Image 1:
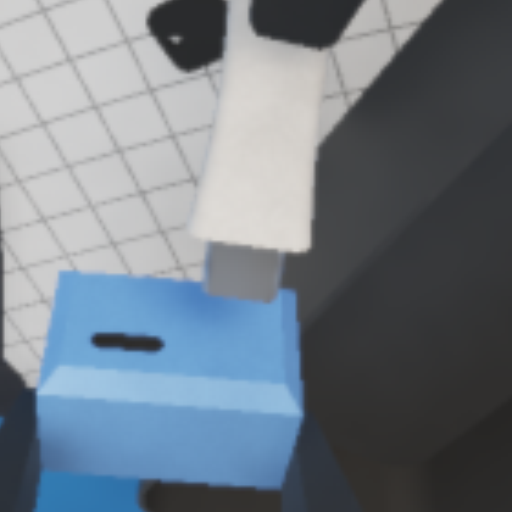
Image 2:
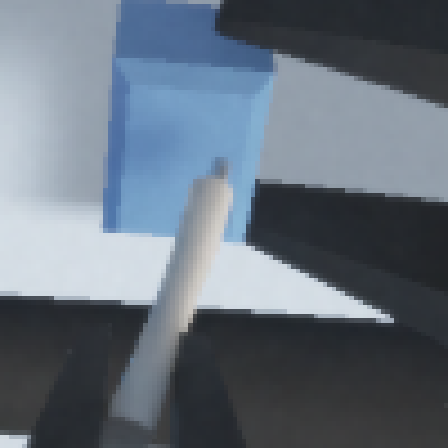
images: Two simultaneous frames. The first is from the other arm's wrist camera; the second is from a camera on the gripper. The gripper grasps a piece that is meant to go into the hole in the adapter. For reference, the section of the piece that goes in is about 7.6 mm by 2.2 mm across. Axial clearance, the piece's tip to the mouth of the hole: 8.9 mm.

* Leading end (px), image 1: [239, 293]
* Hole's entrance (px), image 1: [127, 342]
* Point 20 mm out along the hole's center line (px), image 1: [135, 191]
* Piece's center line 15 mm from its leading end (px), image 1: [261, 154]
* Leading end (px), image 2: [217, 181]
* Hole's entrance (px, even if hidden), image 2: [203, 200]
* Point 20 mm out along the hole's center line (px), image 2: [201, 316]
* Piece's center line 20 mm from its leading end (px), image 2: [176, 301]
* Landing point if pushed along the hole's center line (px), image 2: [217, 133]
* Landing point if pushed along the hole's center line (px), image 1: [228, 353]
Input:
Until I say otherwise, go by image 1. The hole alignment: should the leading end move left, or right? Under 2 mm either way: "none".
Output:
Left
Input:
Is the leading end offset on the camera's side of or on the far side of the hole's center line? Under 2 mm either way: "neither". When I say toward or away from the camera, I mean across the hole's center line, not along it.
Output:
neither
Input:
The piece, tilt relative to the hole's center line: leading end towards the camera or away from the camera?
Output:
Towards
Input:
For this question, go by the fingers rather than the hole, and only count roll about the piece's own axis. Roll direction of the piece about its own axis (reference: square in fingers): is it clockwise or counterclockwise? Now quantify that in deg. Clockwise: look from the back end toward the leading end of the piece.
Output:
4° clockwise
